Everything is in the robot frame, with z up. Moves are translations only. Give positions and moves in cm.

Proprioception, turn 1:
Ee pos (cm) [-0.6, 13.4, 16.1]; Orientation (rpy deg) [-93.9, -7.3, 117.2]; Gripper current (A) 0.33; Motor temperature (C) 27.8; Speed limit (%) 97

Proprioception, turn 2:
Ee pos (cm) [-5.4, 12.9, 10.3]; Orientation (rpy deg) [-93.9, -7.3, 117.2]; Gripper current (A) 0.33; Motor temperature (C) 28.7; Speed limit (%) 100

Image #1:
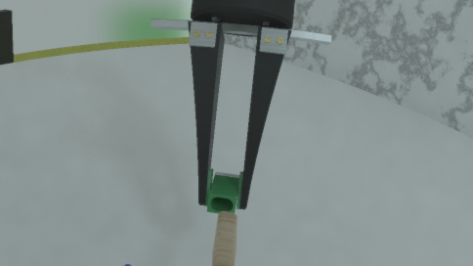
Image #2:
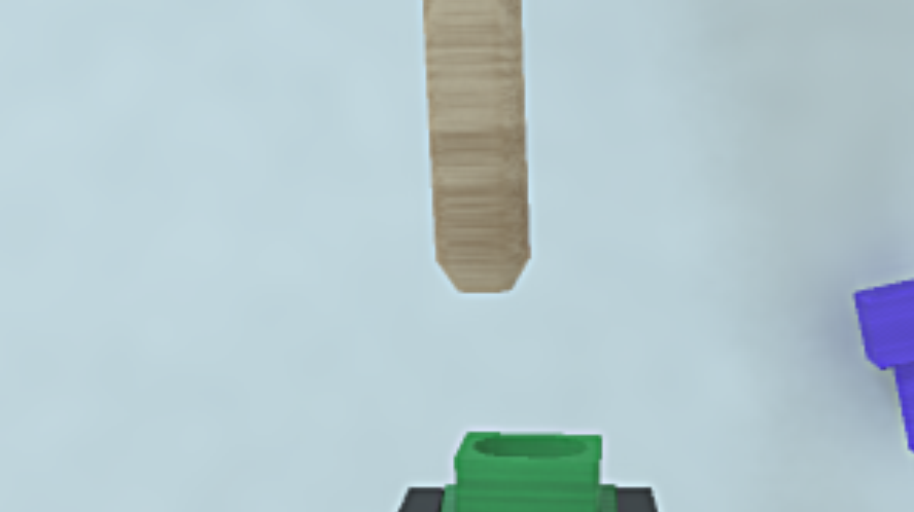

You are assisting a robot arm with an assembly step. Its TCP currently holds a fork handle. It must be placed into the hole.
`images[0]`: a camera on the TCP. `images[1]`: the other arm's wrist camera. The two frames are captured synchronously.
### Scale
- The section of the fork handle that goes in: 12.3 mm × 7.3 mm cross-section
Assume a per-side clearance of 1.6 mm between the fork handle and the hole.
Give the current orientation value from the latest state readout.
[-93.9, -7.3, 117.2]
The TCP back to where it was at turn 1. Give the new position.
[-0.6, 13.4, 16.1]
